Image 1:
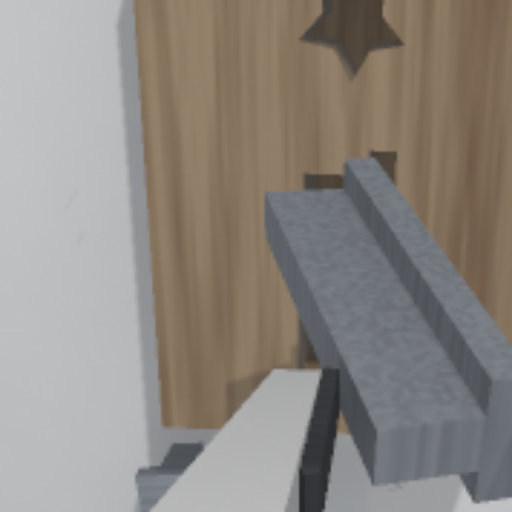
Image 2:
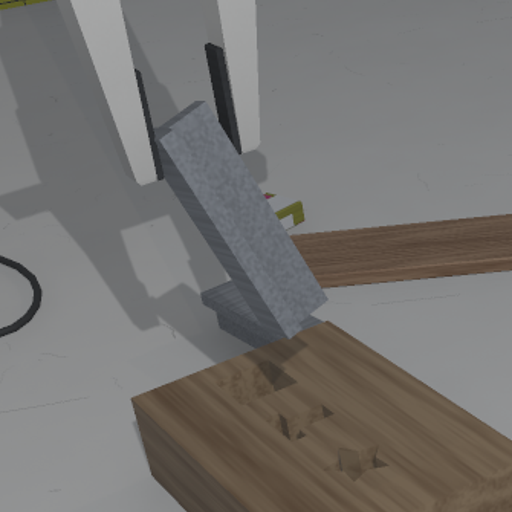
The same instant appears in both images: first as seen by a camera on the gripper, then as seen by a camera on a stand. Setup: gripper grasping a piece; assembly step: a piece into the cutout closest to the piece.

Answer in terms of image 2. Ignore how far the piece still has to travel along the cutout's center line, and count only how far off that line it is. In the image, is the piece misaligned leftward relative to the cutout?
No

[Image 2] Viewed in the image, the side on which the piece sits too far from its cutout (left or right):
Right

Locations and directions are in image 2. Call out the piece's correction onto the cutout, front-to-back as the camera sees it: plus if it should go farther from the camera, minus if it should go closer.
+2.5 mm

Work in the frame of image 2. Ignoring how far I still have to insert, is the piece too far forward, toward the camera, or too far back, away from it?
It's too far forward.

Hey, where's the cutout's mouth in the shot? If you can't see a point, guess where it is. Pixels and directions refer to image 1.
(349,196)

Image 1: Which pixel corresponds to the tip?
(319,212)

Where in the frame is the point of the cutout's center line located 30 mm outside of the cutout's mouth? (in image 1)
(339,232)

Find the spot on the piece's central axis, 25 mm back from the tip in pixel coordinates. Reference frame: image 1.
(362,289)

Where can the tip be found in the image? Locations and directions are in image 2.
(299,316)

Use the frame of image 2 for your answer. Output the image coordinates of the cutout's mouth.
(303,419)

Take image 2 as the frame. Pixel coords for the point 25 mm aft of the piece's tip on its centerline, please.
(251,240)

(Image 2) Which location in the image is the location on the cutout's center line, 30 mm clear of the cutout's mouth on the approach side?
(286,327)

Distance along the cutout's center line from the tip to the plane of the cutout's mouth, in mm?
33.9 mm

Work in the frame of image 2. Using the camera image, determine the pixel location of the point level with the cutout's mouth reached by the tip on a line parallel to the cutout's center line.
(318,421)

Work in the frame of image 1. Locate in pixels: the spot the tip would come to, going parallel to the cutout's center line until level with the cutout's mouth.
(334,173)

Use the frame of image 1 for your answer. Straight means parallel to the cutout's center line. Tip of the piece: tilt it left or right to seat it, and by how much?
Right by 17°

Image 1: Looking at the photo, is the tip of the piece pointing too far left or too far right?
It's pointing too far left.
